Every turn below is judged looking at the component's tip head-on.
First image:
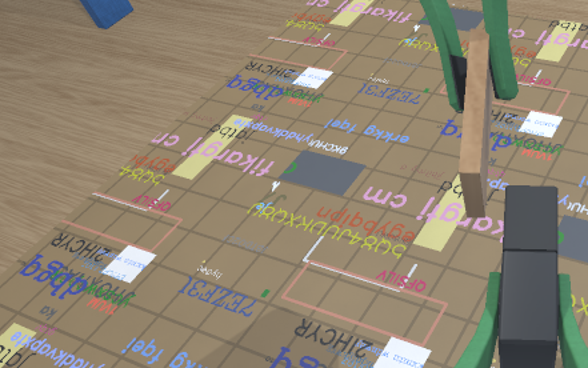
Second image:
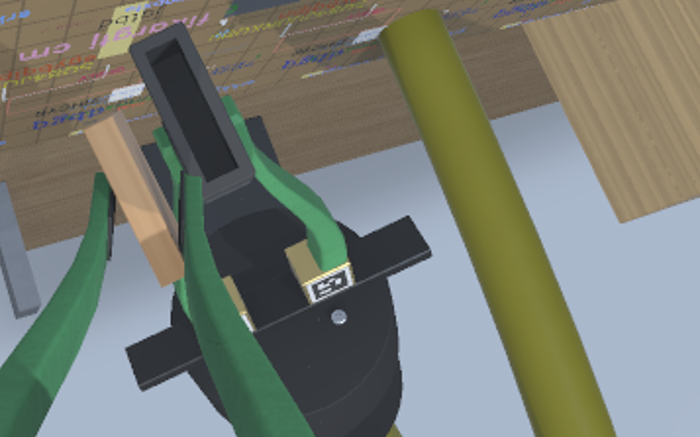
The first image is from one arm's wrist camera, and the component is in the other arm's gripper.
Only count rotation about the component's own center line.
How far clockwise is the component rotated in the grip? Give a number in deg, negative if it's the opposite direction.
29
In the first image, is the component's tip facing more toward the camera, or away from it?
toward
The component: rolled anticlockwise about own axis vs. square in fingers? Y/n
no
